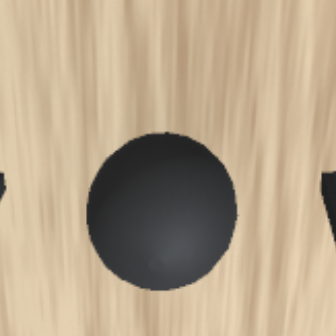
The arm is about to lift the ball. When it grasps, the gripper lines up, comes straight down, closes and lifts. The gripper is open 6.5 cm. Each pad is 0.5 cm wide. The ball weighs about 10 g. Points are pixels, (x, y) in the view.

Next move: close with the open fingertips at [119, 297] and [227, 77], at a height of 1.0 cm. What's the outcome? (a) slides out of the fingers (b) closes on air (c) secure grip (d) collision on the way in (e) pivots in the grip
c
